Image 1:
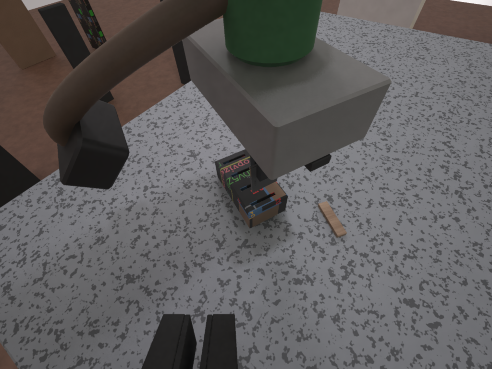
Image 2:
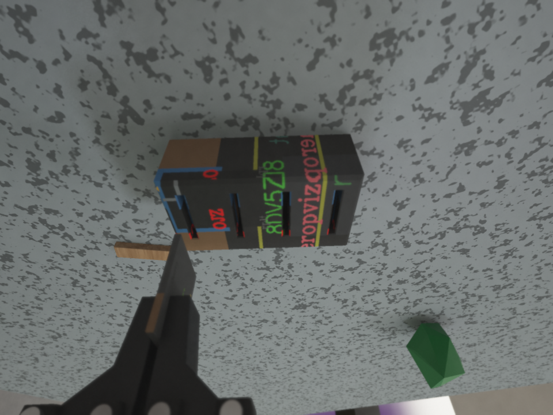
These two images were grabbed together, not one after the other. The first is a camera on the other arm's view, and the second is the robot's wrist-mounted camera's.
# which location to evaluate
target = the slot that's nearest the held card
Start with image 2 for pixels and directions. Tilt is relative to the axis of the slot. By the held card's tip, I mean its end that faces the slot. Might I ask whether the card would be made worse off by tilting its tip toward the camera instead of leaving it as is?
No

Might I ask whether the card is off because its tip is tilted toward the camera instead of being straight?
No

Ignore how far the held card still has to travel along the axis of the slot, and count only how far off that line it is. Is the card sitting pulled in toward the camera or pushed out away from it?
Pushed out away from the camera, 1 mm.

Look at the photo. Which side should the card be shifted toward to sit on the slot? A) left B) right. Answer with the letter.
A

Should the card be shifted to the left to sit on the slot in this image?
Yes

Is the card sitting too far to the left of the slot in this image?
No
